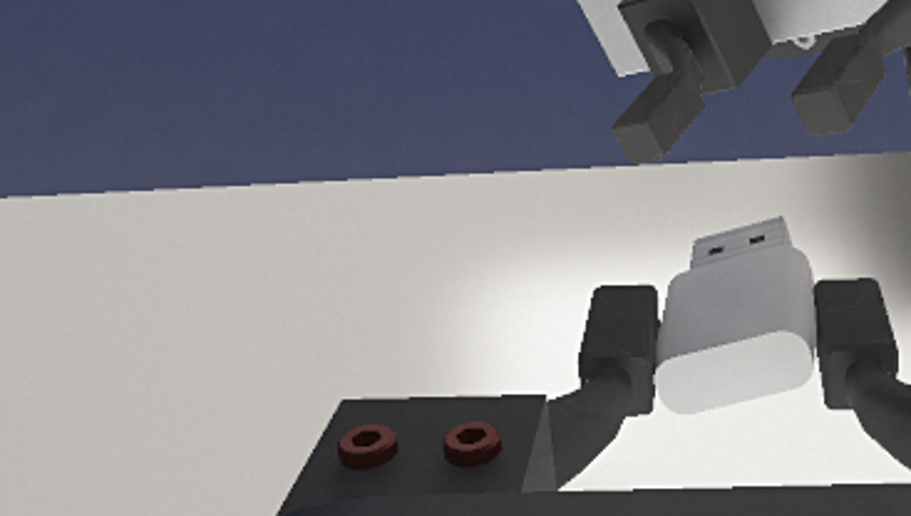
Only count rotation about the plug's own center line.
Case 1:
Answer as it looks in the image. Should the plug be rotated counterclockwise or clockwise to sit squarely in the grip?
Clockwise

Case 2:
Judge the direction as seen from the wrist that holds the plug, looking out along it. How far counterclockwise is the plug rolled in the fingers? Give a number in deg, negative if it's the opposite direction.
16

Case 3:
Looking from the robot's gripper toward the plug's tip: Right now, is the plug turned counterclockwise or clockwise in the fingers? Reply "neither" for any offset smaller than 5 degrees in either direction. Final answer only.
Counterclockwise

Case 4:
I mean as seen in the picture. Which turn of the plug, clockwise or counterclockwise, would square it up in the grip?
Clockwise
